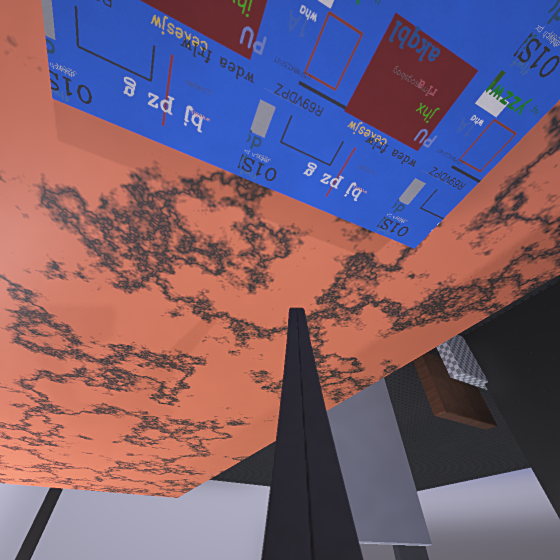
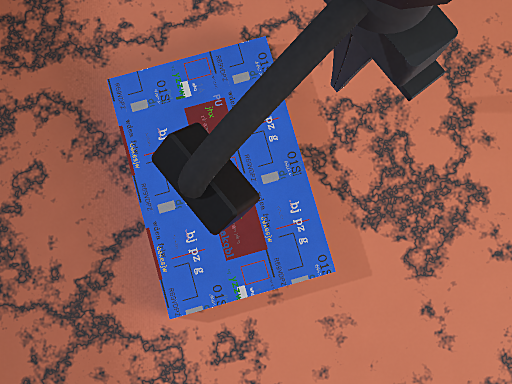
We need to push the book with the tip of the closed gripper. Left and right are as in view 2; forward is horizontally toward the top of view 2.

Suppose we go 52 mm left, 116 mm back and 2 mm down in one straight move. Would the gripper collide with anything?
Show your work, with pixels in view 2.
Path of the gripper's tip: (337, 85) to (258, 262)
Height above the table: 64 mm to 62 mm
Nothing is in the way.
Answer: No.
